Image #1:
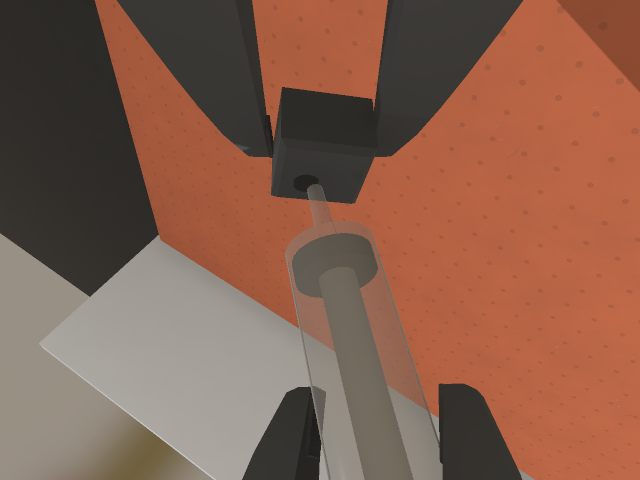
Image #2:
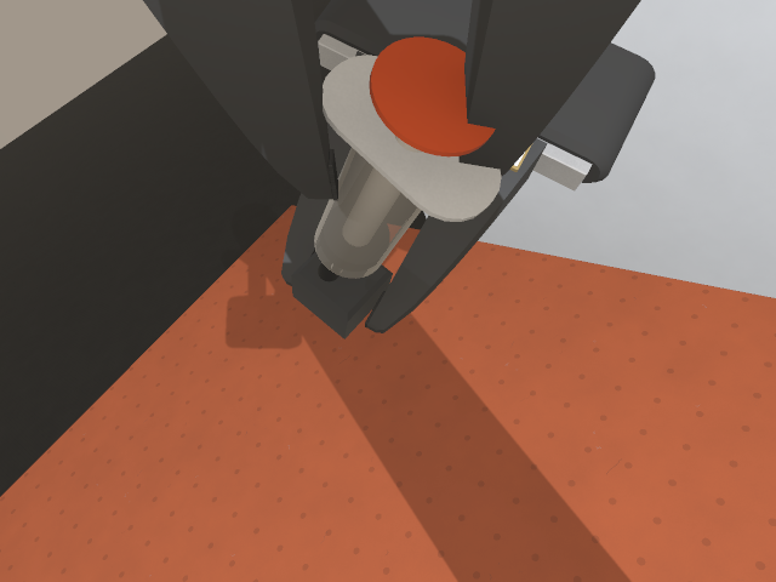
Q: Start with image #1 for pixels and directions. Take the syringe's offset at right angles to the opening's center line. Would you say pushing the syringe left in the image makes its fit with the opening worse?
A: No
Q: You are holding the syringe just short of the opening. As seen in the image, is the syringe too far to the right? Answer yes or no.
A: Yes
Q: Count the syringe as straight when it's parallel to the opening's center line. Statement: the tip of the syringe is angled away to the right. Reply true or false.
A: false
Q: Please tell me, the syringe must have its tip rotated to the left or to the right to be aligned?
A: To the right.
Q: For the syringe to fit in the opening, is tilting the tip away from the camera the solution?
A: No
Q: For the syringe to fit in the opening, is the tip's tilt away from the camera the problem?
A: Yes
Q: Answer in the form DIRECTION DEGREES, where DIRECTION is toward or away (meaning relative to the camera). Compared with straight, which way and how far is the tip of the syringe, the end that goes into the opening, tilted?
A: away 2.7
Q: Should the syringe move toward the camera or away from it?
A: away
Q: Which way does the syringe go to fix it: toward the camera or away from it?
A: Away from the camera, 1 mm.
